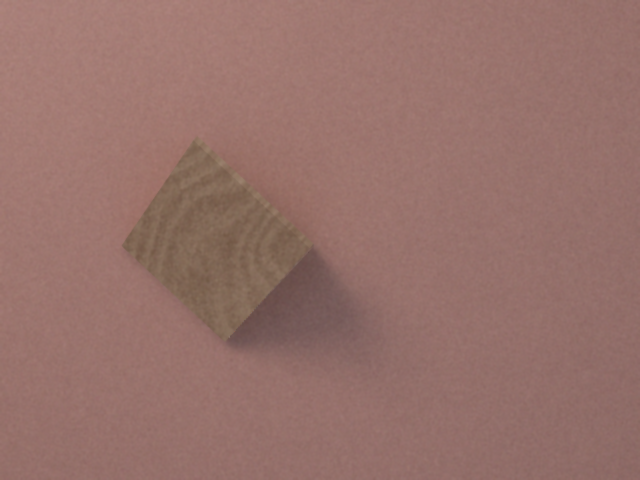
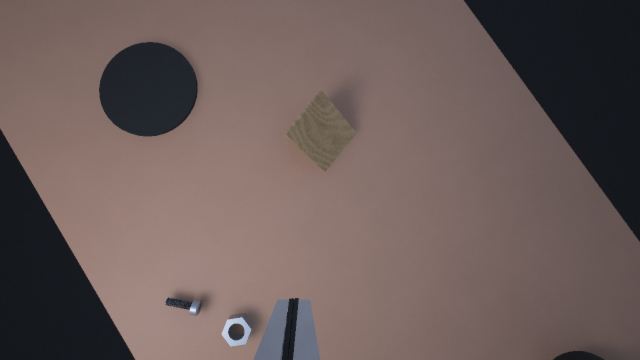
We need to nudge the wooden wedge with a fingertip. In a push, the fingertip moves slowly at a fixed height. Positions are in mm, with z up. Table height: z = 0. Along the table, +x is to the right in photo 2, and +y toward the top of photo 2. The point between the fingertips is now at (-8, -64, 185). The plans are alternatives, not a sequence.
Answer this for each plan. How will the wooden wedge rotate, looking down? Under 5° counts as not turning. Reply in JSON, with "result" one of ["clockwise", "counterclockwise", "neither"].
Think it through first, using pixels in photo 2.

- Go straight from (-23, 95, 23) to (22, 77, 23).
Center of mass: (317, 130)
Path: (291, 95) to (336, 112)
Looking along the push, its line passes 23 mm left of the center of mass.
Pushing on the left turns it clockwise.
Answer: {"result": "clockwise"}

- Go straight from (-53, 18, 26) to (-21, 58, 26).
Center of mass: (317, 130)
Path: (260, 170) to (294, 130)
Looking along the push, its line passes 17 mm left of the center of mass.
Pushing on the left turns it clockwise.
Answer: {"result": "clockwise"}
